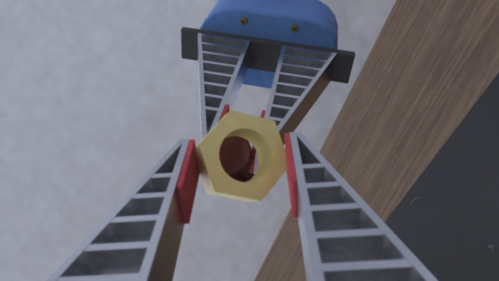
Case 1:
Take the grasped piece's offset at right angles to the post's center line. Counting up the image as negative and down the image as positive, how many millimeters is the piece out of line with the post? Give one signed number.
+4.6 mm
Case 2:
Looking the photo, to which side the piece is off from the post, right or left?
Right
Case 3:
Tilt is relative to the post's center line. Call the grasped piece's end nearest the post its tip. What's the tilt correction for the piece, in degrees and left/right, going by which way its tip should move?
19.1° right
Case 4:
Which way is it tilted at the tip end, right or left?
left
